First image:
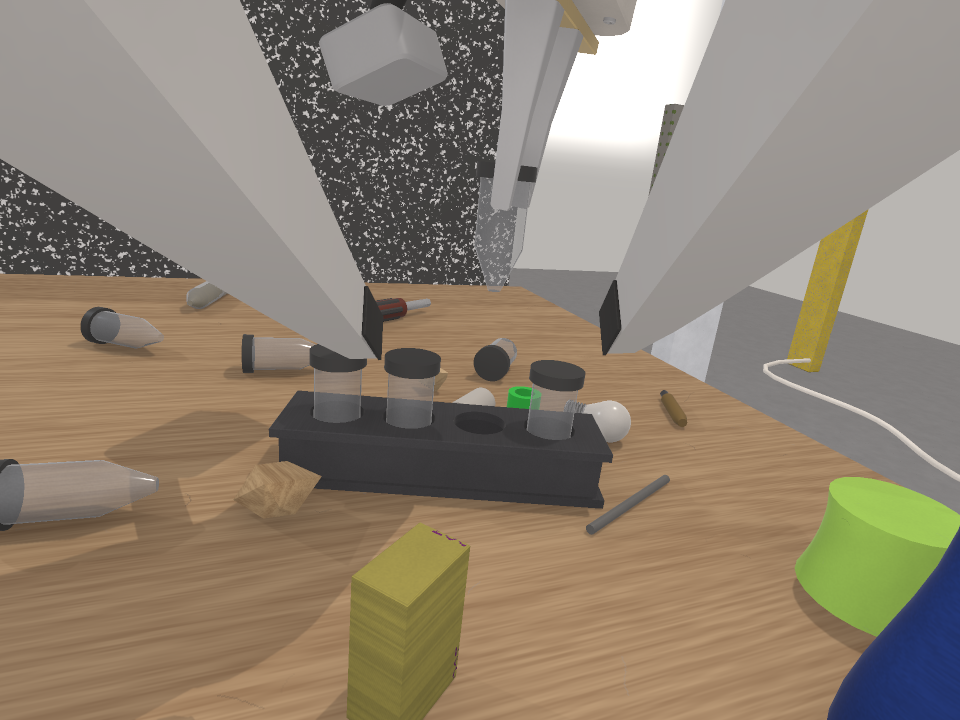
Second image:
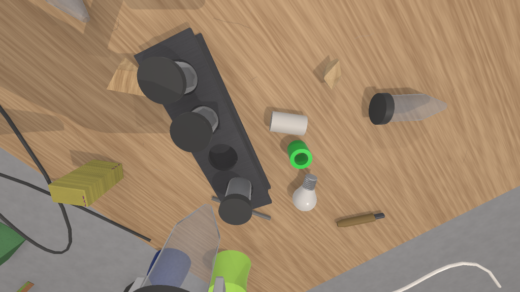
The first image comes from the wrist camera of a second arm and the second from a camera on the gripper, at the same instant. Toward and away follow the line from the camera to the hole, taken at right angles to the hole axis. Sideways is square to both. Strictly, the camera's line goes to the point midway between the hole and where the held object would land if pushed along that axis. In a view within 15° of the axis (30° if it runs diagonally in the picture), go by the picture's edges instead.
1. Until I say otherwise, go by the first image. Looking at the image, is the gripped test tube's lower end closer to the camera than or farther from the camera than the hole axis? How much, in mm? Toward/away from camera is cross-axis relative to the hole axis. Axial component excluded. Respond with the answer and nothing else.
Farther, 3.5 mm
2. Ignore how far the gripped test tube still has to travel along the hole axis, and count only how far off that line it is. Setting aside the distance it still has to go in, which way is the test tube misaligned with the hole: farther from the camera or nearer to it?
Farther
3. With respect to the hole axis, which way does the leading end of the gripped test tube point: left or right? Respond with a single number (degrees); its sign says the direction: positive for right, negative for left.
0
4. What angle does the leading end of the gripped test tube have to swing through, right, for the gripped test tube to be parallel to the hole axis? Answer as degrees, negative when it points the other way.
0
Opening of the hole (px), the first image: (479, 422)
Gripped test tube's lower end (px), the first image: (493, 290)
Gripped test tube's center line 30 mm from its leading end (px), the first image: (501, 222)
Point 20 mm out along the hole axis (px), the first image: (483, 383)
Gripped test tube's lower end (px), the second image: (207, 207)
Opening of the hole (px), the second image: (222, 157)
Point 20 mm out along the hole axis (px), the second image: (217, 169)
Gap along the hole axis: 62.9 mm
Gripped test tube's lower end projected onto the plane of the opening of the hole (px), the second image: (226, 156)
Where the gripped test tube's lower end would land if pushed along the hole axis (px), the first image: (479, 419)
